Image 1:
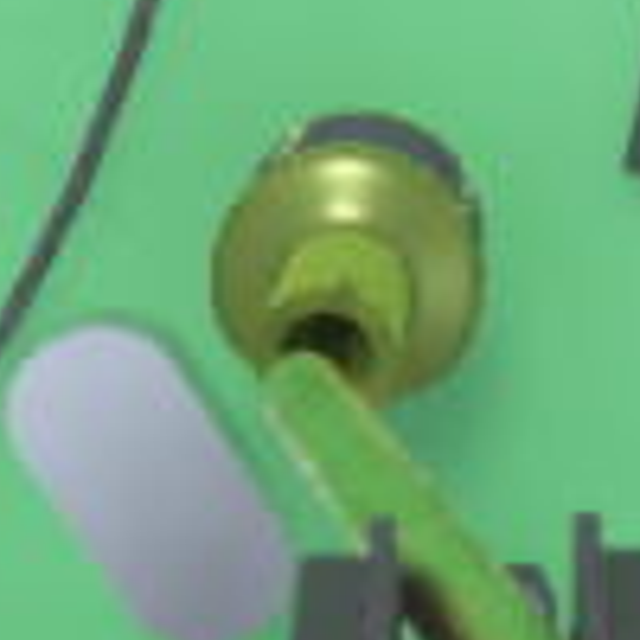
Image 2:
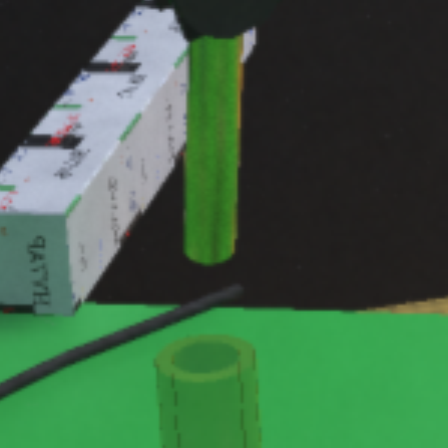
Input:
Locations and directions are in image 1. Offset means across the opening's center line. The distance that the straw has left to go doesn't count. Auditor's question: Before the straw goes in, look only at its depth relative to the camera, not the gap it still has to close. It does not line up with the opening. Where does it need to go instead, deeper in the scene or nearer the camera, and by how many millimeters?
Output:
Deeper in the scene, 1.8 mm

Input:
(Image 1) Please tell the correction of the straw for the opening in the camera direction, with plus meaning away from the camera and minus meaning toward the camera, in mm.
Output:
+1.8 mm

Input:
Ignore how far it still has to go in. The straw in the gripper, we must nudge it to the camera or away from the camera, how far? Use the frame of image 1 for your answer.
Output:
Away from the camera, 1.8 mm.

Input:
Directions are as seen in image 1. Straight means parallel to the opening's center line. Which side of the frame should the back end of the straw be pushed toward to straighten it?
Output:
Left

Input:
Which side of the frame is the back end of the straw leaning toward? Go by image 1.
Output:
Right

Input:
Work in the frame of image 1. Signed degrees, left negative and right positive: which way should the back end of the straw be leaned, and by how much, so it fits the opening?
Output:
-17°

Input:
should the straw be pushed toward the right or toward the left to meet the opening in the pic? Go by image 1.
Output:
toward the right

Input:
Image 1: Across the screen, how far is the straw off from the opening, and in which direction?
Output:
1.6 mm to the left

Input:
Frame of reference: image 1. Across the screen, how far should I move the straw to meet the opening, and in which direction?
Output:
1.6 mm to the right
